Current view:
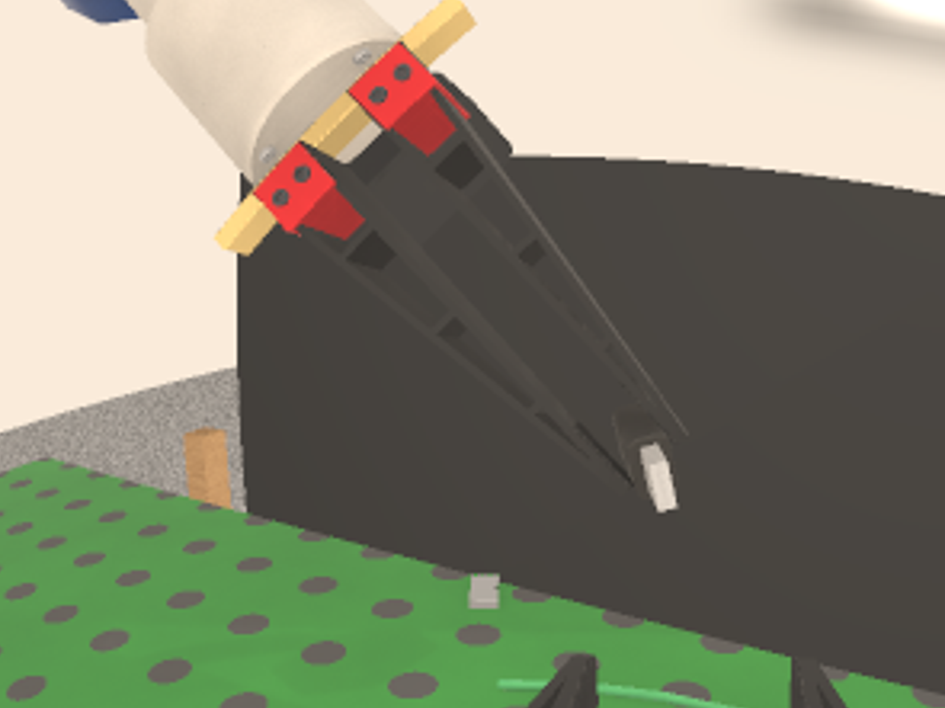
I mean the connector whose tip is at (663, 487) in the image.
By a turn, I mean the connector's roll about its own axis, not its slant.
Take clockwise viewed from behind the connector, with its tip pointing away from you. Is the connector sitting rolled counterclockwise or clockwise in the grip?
Counterclockwise
